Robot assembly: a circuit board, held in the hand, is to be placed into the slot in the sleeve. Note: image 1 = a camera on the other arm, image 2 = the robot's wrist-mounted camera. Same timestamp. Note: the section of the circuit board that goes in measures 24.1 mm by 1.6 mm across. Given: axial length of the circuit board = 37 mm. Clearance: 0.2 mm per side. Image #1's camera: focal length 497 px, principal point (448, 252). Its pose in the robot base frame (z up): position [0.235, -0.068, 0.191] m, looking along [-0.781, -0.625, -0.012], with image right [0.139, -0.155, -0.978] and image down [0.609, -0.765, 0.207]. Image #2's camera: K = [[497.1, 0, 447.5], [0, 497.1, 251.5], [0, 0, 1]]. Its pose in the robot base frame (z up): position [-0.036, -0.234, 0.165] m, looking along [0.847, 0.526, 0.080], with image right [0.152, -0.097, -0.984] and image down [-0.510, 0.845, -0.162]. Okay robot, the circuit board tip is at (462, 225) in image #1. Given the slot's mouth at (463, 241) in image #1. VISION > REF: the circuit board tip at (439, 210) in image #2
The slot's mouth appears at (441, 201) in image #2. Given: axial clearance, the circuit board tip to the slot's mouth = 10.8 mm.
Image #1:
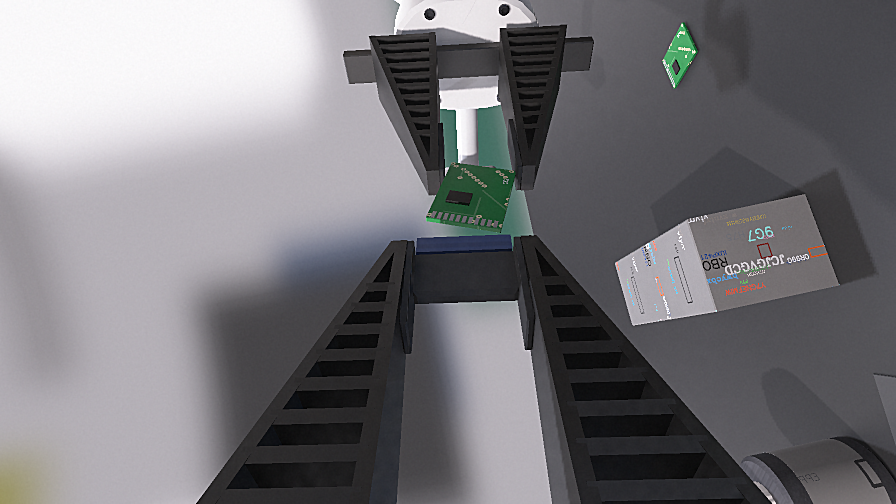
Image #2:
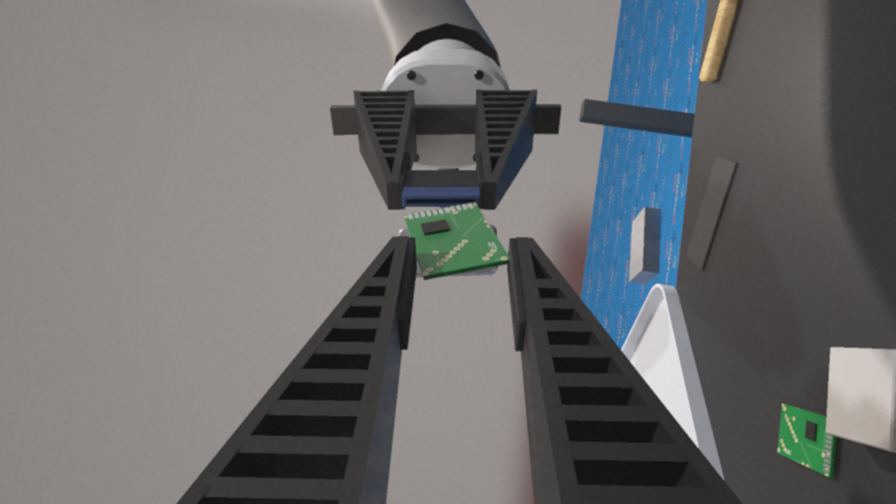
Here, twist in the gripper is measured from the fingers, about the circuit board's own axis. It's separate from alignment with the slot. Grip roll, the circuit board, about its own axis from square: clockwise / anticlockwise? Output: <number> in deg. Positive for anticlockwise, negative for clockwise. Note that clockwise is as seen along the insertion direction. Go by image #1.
4
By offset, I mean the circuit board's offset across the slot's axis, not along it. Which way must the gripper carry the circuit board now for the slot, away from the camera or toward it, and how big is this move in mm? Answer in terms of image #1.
Toward the camera, 2 mm.
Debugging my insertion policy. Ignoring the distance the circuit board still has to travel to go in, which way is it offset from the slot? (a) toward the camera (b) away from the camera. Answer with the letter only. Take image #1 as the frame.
b
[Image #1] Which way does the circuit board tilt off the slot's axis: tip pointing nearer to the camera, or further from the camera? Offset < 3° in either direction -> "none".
none
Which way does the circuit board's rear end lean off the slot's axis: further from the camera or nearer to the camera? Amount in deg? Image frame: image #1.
further, 1°
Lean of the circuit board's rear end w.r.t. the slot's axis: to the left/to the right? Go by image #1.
right
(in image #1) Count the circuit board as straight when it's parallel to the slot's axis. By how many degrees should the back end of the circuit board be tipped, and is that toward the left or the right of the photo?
13°, toward the left.
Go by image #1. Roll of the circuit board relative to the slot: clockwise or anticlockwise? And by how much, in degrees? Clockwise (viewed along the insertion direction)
anticlockwise, 4°
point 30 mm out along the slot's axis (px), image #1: (461, 187)
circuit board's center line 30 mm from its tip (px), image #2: (461, 256)
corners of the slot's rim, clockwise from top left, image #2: (406, 199), (475, 198), (475, 203), (406, 204)
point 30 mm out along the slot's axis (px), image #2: (438, 245)
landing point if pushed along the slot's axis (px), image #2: (440, 196)
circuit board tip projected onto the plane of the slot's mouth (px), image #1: (463, 246)
